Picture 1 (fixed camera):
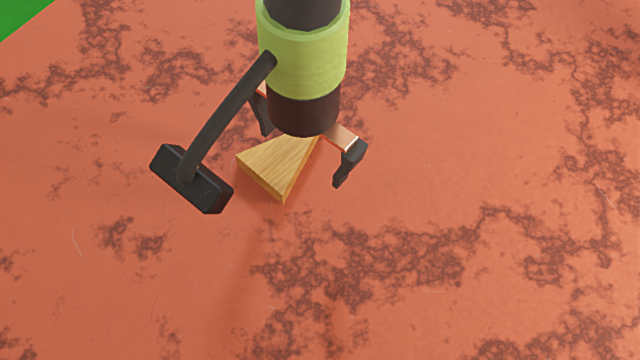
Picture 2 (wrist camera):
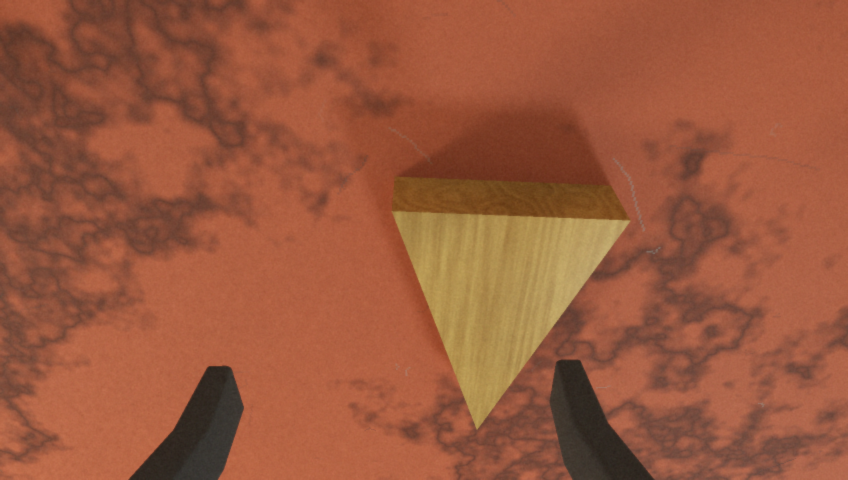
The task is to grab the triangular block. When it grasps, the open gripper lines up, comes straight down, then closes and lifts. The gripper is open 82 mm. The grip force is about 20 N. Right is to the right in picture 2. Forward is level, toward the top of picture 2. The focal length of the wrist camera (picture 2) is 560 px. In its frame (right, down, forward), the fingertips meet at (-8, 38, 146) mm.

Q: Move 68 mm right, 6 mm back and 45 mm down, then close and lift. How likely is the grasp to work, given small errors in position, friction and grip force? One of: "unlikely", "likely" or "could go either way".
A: unlikely

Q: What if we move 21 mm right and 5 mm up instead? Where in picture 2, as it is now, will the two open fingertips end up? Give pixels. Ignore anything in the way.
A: (316, 403) and (640, 397)

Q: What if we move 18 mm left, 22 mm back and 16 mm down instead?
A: (205, 396) and (473, 392)
